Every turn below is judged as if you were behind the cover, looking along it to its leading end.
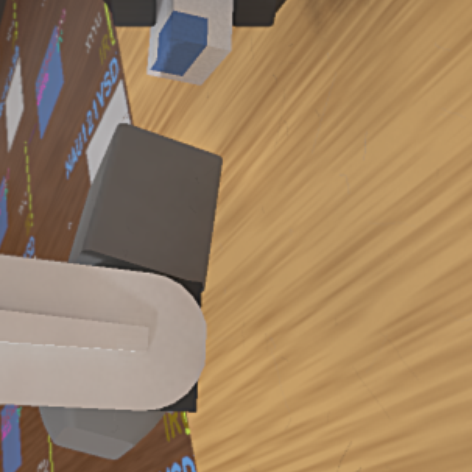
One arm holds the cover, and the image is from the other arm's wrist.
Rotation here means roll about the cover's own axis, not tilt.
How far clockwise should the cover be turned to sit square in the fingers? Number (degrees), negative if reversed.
3
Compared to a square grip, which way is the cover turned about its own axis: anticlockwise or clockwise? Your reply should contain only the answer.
Anticlockwise
